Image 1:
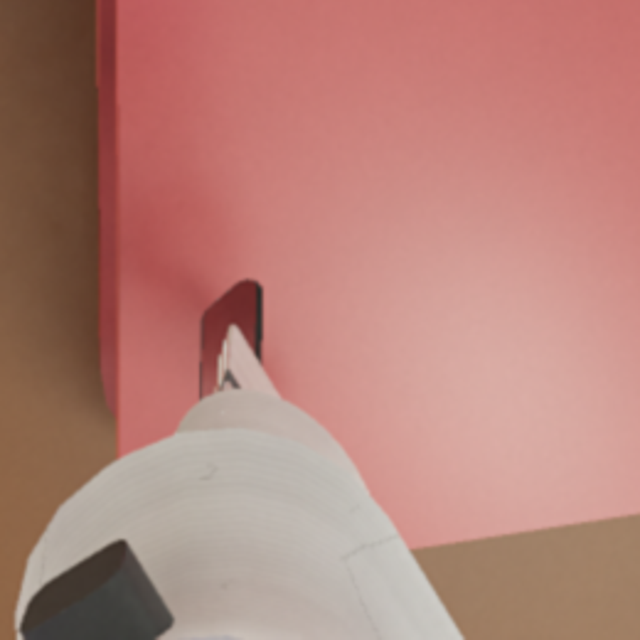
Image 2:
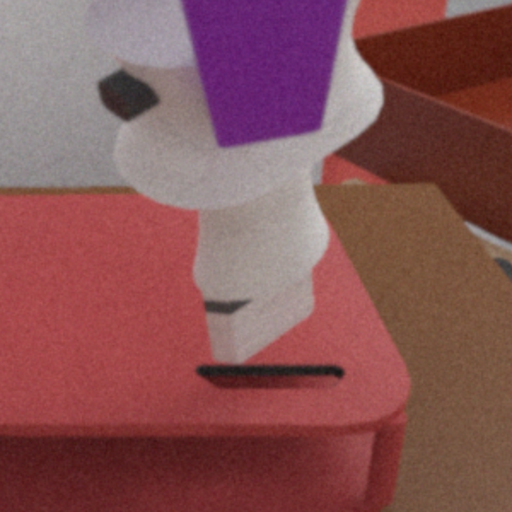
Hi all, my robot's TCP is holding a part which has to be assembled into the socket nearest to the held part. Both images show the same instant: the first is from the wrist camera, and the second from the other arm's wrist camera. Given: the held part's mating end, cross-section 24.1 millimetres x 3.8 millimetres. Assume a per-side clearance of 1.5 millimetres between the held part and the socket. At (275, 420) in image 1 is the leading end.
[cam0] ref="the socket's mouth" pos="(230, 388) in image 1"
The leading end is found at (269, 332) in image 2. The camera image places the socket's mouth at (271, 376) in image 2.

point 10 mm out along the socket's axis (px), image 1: (249, 441)
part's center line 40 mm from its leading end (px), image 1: (275, 632)
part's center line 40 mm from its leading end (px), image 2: (252, 171)
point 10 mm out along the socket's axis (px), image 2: (276, 331)
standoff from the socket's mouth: 7.2 mm
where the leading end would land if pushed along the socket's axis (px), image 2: (266, 364)
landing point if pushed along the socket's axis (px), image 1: (261, 383)
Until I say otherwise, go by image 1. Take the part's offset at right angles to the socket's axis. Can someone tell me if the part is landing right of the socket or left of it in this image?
It's landing right of it.
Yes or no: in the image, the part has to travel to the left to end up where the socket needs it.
Yes
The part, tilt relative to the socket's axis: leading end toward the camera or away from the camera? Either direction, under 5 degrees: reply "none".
away
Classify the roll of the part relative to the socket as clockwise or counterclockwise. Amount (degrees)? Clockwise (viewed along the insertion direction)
counterclockwise, 32 degrees
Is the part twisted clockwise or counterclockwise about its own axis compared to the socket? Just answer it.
counterclockwise
